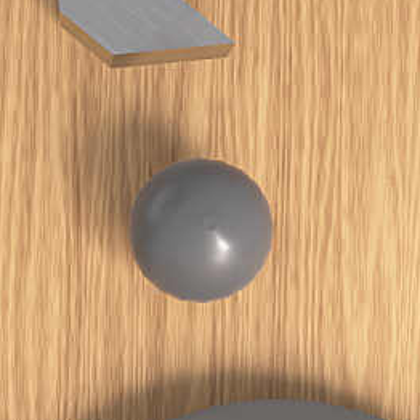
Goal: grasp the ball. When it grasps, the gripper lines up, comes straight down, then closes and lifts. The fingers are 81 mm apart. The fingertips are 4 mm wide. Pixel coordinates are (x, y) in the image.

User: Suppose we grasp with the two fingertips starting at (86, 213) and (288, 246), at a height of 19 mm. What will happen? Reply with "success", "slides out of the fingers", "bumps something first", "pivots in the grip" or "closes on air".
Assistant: success
